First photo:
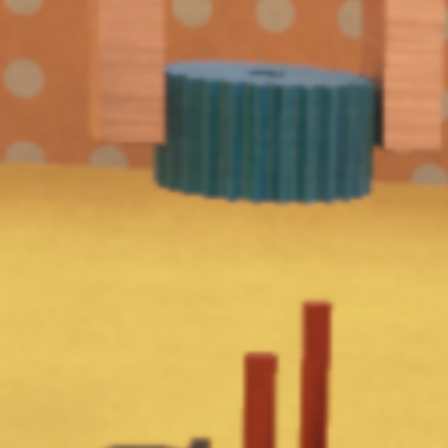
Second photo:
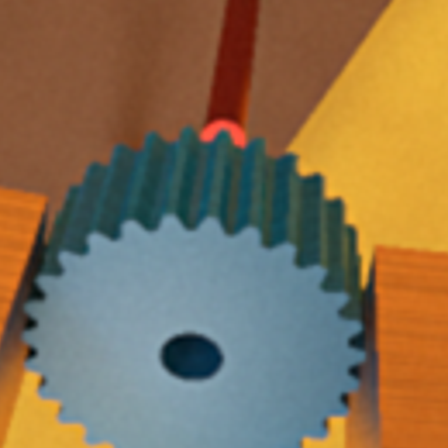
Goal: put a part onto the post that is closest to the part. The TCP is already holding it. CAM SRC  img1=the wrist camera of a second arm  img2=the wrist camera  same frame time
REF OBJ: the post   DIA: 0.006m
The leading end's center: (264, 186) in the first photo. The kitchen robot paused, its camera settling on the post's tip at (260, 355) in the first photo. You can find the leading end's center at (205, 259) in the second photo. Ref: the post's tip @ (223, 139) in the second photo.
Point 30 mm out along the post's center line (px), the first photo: (264, 183)
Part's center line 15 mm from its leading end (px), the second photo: (194, 335)
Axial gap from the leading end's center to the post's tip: 30 mm
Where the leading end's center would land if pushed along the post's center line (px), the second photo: (222, 141)
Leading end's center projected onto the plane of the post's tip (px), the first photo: (261, 355)

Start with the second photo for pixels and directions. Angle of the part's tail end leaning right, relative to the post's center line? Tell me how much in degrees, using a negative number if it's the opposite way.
0.0
